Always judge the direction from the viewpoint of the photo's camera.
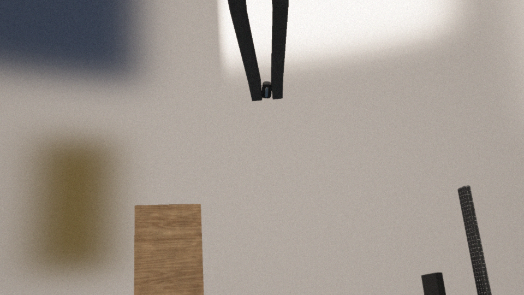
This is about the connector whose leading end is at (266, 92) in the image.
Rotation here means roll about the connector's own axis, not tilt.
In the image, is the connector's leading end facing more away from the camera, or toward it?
Toward
